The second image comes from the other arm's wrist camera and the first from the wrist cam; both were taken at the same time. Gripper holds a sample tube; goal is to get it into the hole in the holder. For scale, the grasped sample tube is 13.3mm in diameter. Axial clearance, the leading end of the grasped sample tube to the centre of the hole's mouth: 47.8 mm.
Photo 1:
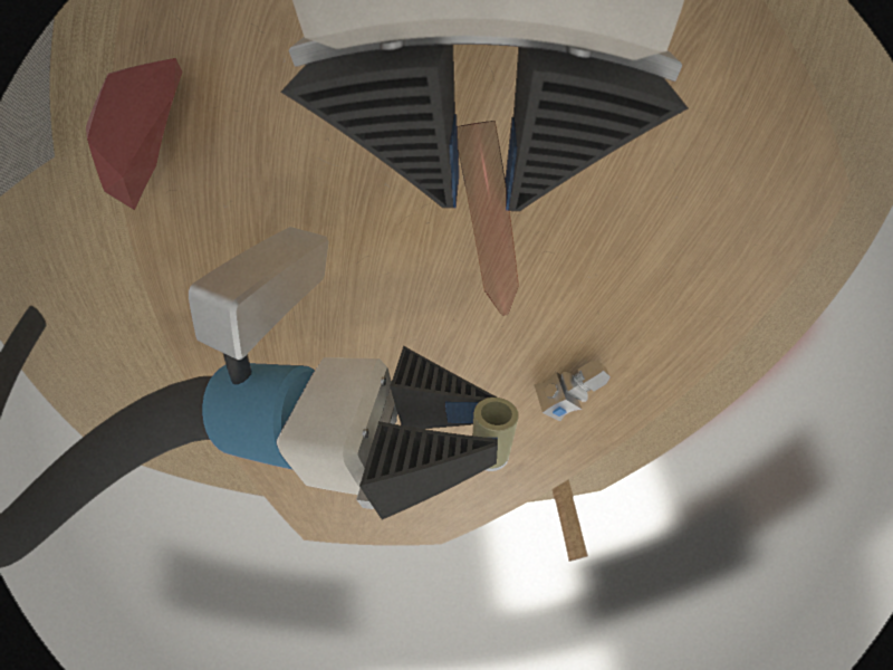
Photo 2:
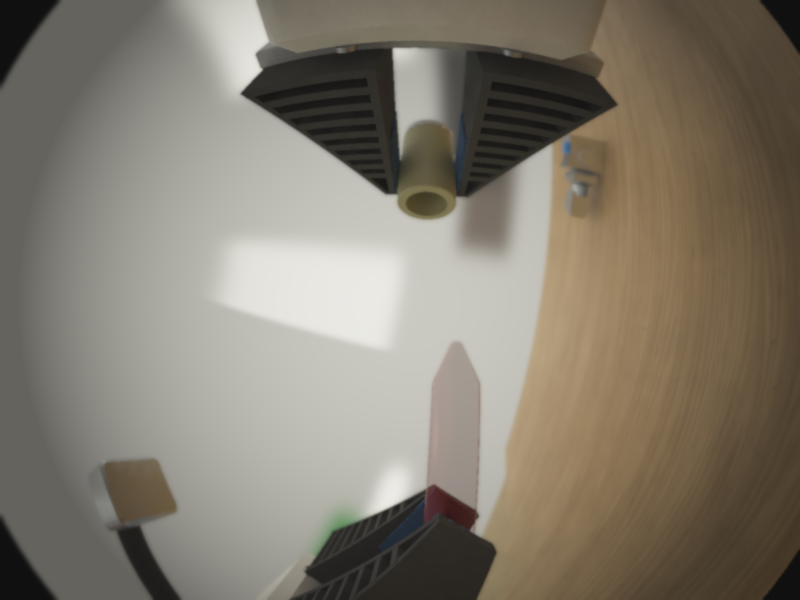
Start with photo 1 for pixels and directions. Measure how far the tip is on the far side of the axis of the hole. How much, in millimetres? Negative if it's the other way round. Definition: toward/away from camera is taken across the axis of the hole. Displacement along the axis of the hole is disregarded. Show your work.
Photo 1: tip at x=504, y=313, hole at x=496, y=413
Photo 2: tip at x=456, y=343, hole at x=426, y=204
Let g be the gap along the axis, d the offset away from photo 1's camera, and s the offset to the right in photo 1
s ≈ -2.0 mm
In photo 1 it looks 38.7 mm out along the axis: 0.65 g + 0.76 d + 0.01 s = 38.7
In photo 2 it looks 10.1 mm across the axis (right is positive): 0.99 d - 0.11 s = 10.1
Solving: g = 47.9 mm, d = 10.0 mm
Answer: 10.0

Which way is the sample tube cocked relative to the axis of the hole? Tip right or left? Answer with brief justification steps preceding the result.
Tip at x=504, y=313
50 mm back along its center line: x=485, y=186
If it were straight, that would be at x=516, y=185
The difference has a component of 30.2 px left
At about 3.06 px/mm, that's 30.2 / 3.06 = 9.9 mm
Its tail end leans asin(9.9 / 50) = 11° that way, so its tip points right
Answer: right

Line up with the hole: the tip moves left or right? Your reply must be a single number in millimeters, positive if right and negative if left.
2.0
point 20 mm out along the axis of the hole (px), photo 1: x=501, y=382
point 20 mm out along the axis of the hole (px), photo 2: x=424, y=255
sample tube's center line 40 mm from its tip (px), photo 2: x=452, y=486
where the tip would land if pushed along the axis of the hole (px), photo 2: x=455, y=204
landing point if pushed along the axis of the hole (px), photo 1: x=494, y=397
